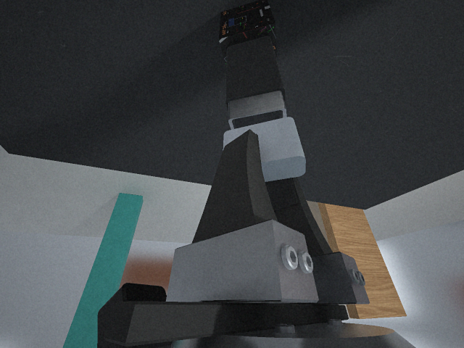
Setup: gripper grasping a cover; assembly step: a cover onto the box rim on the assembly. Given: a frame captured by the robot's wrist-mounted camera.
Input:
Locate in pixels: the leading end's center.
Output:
[259, 134]
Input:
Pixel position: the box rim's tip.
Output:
[257, 121]
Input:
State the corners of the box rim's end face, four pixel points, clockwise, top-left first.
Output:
[227, 119], [286, 107], [286, 123], [232, 133]
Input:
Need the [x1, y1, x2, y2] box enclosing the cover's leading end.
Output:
[221, 115, 295, 150]
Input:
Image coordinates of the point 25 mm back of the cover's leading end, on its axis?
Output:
[262, 165]
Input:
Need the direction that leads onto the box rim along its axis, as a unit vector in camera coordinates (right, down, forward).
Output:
[-0.01, -0.83, 0.56]
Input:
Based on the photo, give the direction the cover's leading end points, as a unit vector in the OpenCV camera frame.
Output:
[0.00, -0.80, 0.59]
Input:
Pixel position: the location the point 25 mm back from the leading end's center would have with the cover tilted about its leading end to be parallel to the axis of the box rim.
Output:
[262, 167]
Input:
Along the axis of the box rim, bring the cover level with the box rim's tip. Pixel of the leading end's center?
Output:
[257, 118]
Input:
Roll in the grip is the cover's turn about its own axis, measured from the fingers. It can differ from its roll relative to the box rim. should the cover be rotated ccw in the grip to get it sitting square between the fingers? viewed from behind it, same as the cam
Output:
yes
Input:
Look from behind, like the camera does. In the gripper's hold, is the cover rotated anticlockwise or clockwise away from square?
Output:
It's rotated clockwise by 27 degrees.
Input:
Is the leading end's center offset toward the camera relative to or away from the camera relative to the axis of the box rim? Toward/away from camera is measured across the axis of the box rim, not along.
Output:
Toward
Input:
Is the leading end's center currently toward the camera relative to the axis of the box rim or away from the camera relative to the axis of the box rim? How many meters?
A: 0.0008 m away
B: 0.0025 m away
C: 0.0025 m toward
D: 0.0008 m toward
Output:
C
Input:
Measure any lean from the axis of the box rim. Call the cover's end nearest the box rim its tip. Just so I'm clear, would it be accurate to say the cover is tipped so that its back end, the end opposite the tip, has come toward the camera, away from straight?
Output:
Yes
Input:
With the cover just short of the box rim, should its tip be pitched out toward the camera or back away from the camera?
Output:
Out toward the camera
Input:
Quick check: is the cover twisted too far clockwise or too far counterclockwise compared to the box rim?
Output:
counterclockwise
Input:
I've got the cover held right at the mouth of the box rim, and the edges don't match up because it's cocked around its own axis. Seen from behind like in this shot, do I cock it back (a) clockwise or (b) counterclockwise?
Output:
a
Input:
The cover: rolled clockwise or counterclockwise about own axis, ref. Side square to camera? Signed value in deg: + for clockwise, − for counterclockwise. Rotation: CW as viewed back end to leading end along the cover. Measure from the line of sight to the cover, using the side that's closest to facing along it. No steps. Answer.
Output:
-6
